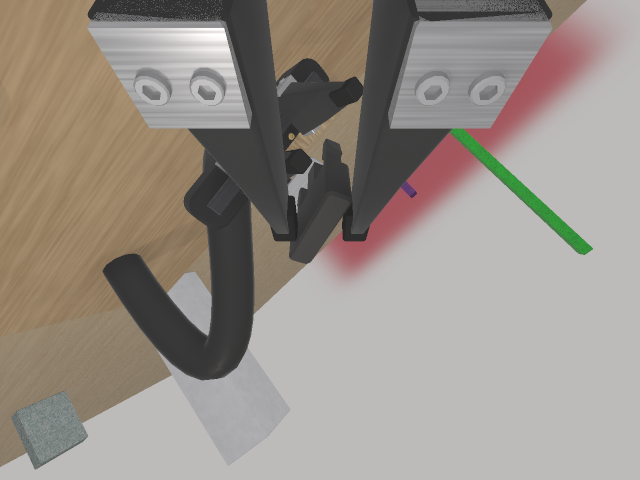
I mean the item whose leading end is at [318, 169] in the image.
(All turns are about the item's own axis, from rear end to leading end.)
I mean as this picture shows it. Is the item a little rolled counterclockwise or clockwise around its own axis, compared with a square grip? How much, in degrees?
24 degrees clockwise
